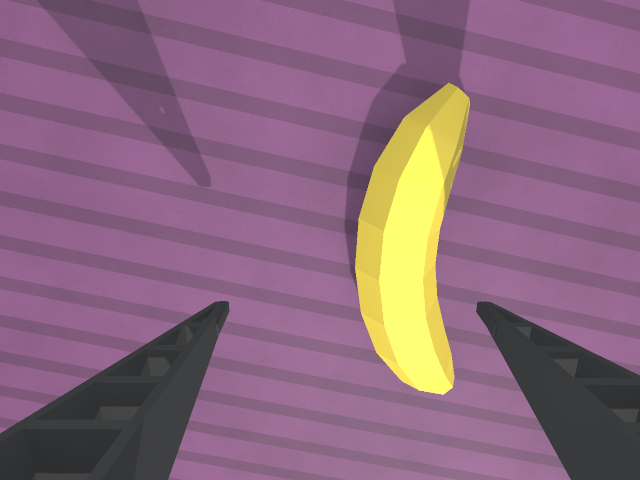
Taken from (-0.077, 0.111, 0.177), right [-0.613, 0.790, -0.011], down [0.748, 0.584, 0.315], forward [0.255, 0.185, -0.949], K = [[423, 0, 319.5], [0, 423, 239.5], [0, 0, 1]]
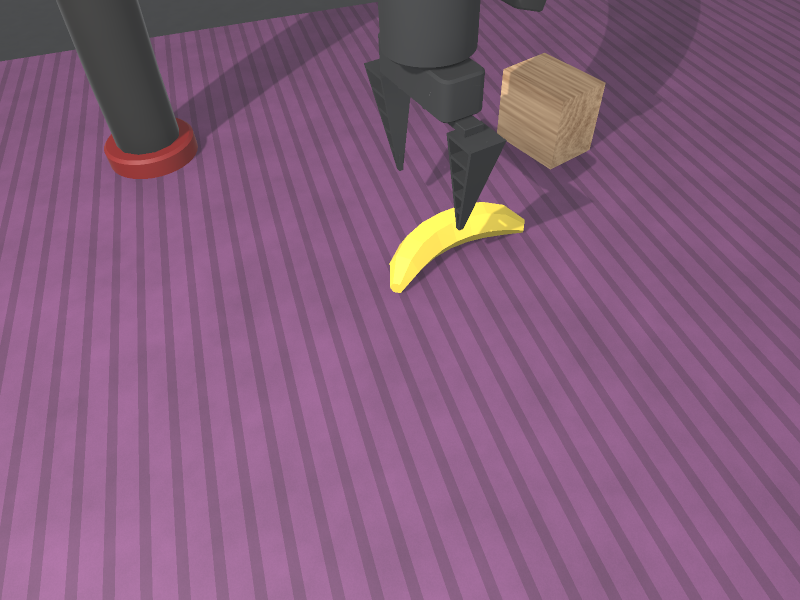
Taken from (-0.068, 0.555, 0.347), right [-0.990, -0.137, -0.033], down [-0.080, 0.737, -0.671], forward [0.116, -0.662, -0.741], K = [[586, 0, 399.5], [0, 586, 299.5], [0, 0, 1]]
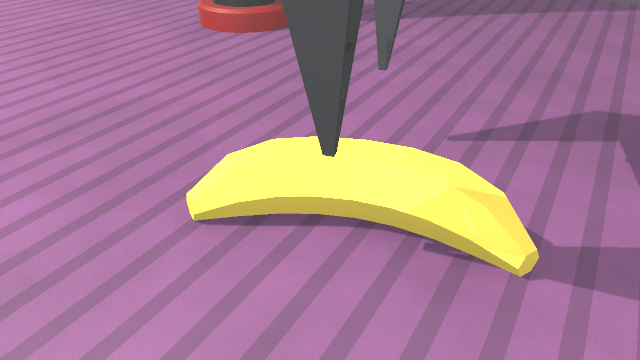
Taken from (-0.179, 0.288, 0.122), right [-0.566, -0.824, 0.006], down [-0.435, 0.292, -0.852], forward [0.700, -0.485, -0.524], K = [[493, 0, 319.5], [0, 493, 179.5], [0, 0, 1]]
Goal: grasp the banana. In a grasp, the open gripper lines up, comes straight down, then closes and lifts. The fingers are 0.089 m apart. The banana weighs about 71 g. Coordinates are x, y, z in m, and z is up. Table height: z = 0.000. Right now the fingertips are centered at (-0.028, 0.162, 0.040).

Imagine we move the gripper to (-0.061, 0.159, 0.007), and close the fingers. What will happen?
It's held firmly, and lifts cleanly.

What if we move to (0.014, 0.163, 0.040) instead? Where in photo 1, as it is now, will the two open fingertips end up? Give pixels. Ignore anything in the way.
(172, 384) and (402, 385)

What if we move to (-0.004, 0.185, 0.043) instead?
(242, 388) and (477, 389)

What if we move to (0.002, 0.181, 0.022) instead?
(235, 361) and (444, 362)

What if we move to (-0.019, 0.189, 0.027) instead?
(279, 342) and (498, 343)

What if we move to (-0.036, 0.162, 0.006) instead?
(256, 257) and (462, 257)
